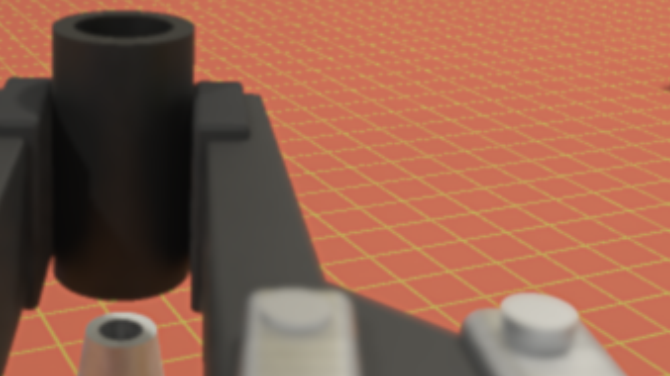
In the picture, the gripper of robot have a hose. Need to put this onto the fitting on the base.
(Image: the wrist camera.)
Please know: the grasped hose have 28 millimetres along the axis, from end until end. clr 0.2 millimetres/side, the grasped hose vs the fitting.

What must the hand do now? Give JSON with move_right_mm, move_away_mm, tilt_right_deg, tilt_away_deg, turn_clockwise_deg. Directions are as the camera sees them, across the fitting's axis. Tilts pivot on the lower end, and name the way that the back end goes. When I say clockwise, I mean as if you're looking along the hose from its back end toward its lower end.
{"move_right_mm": 0.0, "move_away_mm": 0.0, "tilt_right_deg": 0, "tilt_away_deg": 0, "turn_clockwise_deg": 0}

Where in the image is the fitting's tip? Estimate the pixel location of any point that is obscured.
(121, 329)

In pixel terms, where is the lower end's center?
(121, 271)

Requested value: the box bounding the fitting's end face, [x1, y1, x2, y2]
[85, 312, 156, 347]

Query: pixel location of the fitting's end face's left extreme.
(85, 329)

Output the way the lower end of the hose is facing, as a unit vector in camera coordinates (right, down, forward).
[-0.02, 0.97, 0.22]

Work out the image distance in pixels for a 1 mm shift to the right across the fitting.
9.0

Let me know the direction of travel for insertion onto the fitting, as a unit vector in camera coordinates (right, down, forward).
[-0.02, 0.97, 0.22]

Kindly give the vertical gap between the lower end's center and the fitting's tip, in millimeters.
7.1

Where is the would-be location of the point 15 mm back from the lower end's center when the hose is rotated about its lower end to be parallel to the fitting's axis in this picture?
(122, 142)

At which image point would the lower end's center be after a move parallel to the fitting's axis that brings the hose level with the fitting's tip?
(121, 329)
